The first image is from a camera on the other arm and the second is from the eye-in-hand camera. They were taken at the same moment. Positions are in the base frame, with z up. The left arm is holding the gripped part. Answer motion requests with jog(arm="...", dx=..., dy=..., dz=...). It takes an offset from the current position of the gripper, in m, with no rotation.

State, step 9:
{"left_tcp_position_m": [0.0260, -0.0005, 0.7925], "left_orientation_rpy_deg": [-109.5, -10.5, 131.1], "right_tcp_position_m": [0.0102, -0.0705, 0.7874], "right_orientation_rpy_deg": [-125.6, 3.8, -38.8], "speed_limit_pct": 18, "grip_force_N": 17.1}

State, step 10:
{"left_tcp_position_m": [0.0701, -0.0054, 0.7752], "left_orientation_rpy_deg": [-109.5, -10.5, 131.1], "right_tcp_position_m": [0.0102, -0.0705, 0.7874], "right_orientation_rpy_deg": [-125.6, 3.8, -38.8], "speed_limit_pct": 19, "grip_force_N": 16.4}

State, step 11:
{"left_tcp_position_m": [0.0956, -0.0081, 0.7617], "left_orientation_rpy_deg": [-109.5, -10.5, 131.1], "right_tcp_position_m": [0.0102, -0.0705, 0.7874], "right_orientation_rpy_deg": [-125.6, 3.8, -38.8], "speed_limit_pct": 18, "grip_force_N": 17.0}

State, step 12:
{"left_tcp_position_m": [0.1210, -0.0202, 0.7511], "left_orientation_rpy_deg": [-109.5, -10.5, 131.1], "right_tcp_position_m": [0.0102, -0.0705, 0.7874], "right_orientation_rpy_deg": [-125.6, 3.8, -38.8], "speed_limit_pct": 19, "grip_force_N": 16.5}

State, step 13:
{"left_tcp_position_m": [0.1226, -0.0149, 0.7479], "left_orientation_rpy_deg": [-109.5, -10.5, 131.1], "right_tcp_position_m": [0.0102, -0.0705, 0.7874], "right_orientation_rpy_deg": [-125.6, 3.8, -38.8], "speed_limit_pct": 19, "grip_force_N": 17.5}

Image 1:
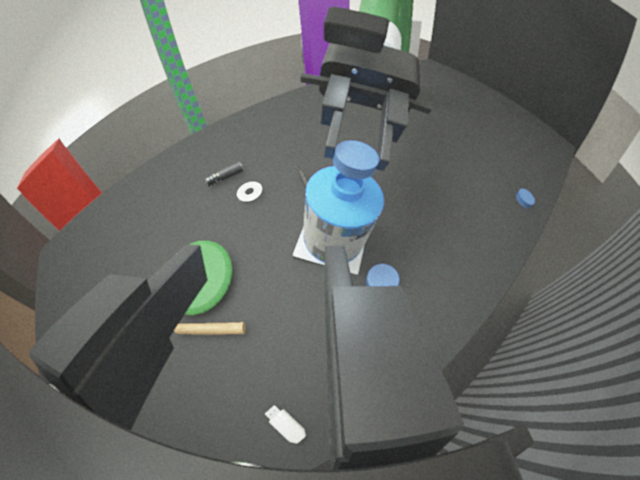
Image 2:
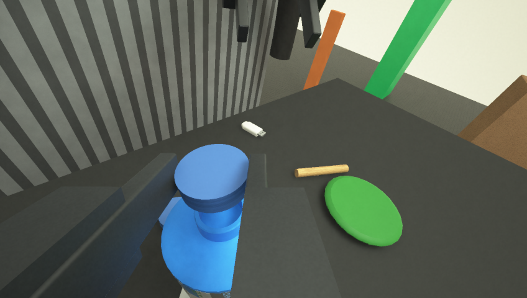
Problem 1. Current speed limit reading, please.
19%

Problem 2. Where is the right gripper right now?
[0.0102, -0.0705, 0.7874]

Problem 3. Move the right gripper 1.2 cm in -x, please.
jog(arm="right", dx=-0.0120, dy=0.0000, dz=0.0000)
